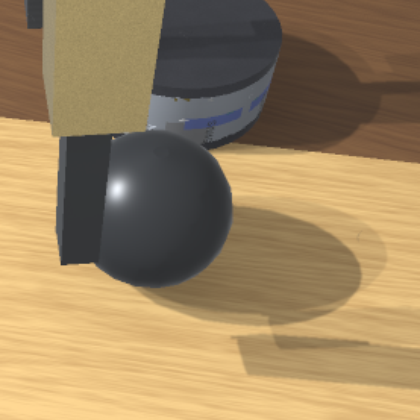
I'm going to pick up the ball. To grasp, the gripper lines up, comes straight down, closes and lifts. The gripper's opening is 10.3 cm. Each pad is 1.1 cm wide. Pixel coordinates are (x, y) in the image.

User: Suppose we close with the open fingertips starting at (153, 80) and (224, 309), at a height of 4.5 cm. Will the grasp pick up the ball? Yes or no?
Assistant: No
